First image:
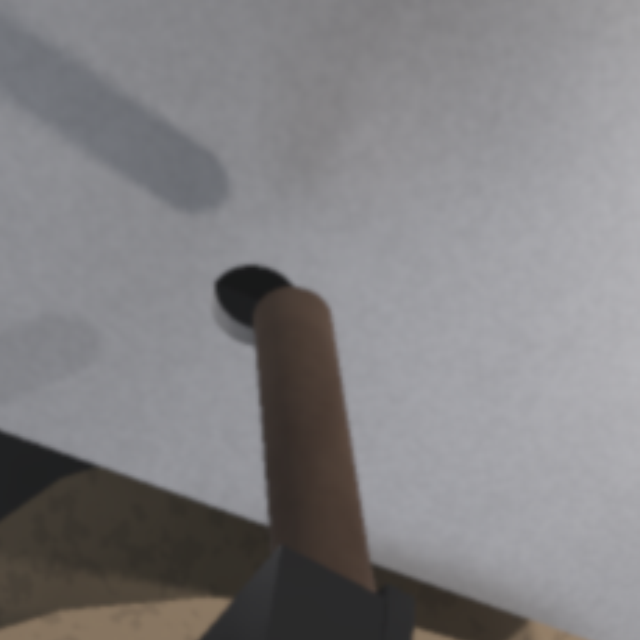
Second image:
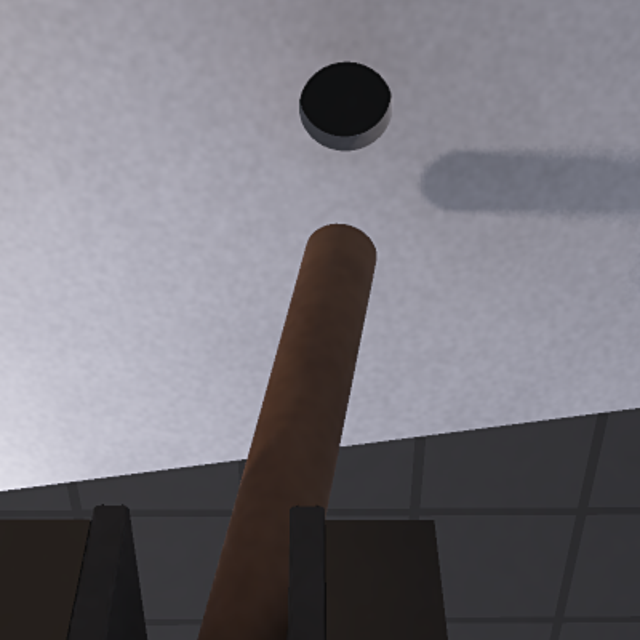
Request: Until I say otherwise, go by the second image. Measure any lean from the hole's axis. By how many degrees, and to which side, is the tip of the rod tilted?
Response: 9.2° to the right
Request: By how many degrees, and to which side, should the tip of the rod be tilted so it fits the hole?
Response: 9.2° to the left
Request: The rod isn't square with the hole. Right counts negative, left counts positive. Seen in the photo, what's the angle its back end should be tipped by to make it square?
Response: -9.2°
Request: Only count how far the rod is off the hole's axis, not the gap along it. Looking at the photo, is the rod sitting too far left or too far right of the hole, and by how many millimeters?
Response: Too far left, 0.7 mm
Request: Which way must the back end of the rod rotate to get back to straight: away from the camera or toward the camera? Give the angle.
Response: Toward the camera, 2.9°
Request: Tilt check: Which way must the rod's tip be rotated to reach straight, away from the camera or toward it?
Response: The tip must be rotated 2.9° away from the camera.
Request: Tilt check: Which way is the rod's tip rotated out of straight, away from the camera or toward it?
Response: The tip is rotated 2.9° toward the camera.
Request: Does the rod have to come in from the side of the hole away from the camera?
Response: Yes
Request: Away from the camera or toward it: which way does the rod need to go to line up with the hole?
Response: toward
